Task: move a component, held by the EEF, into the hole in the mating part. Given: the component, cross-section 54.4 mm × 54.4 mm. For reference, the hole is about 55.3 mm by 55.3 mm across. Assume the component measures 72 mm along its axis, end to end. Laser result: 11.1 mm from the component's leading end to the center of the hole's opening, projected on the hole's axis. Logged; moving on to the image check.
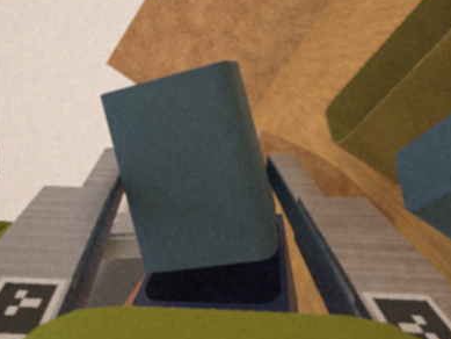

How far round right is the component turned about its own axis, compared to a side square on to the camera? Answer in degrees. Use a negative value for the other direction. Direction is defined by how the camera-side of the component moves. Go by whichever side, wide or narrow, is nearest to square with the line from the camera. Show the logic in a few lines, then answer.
Across its leading end, its midline runs from [161, 239] to [275, 223]
Square to the camera, that would run from [158, 247] to [273, 216]
So it's rolled about 16° left
Answer: -16
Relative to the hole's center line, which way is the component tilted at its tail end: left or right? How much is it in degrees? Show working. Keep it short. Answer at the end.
Leading end at [215, 231]
50 mm back along its center line: [187, 123]
If it were straight, that would be at [194, 124]
The difference has a component of 6.8 px left
At about 2.27 px/mm, that's 6.8 / 2.27 = 3.0 mm
Its tail end leans asin(3.0 / 50) = 3° that way, so its leading end points right
Answer: left, 3°
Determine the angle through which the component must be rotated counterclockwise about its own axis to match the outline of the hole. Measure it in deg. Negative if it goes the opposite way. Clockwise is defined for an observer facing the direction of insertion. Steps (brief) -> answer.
Across its leading end, its midline runs from [161, 239] to [275, 223]
Matched to the hole, that would run from [161, 238] to [275, 224]
So it's rolled about 2° counterclockwise
Answer: -2
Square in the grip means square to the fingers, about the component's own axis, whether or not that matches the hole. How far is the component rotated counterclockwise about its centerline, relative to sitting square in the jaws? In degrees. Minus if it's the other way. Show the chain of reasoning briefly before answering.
Across its leading end, its midline runs from [161, 239] to [275, 223]
Square in the fingers, that would run from [158, 246] to [273, 216]
So it's rolled about 14° clockwise
Answer: -14
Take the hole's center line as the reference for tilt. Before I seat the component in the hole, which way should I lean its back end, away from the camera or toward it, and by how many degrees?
Toward the camera, by 8 degrees.
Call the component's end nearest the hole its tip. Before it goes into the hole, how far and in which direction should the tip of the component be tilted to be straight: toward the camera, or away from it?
8° away from the camera
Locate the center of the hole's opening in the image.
[216, 253]
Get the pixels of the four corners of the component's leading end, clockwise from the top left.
[176, 214], [274, 198], [277, 258], [140, 274]
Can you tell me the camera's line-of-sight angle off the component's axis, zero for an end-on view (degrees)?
66°
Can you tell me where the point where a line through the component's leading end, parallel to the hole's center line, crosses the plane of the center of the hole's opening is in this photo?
[220, 254]
